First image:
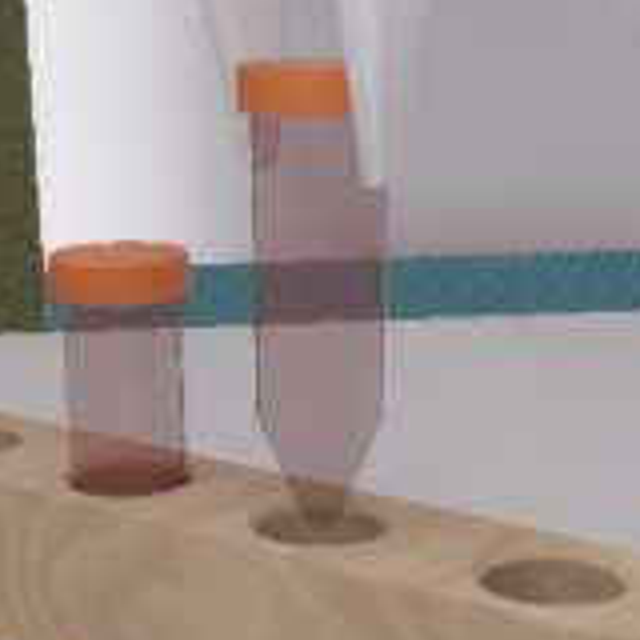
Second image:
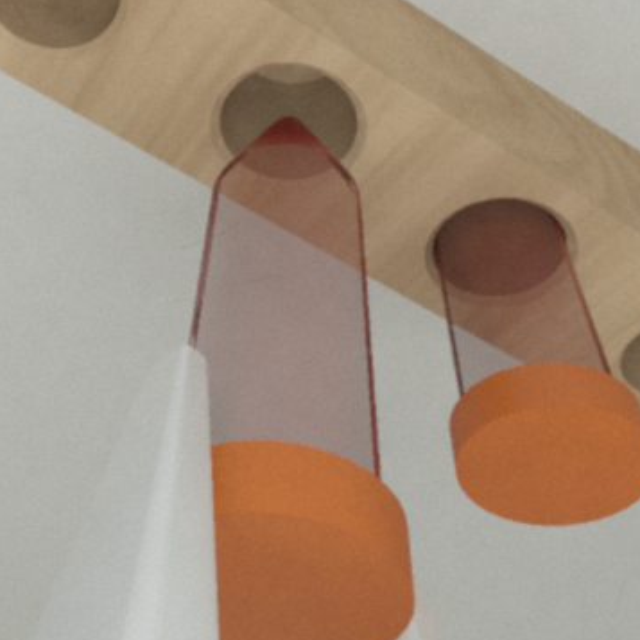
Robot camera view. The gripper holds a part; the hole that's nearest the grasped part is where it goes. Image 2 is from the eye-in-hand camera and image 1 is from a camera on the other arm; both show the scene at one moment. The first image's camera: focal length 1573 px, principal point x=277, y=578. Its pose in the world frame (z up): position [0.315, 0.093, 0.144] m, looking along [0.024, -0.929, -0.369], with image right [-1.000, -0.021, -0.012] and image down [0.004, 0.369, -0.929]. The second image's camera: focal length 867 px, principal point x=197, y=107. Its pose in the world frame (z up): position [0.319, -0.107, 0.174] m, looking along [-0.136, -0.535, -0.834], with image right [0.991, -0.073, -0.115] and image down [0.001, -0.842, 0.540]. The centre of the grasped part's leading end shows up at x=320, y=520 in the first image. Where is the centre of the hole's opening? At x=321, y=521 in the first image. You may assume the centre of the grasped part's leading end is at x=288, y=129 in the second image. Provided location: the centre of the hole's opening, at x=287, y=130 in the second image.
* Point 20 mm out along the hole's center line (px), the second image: x=284, y=197
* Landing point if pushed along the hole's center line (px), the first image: x=320, y=521
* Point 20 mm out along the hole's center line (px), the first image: x=321, y=422
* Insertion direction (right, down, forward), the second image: [0.11, -0.54, 0.83]
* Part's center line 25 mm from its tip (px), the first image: x=320, y=396

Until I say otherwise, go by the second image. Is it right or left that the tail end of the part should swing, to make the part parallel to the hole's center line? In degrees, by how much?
Left, 0.1°
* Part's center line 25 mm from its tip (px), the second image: x=284, y=217

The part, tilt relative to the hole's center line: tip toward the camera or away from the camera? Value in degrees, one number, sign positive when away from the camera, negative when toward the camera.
0.2
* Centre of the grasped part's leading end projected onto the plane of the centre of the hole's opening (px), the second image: x=288, y=129
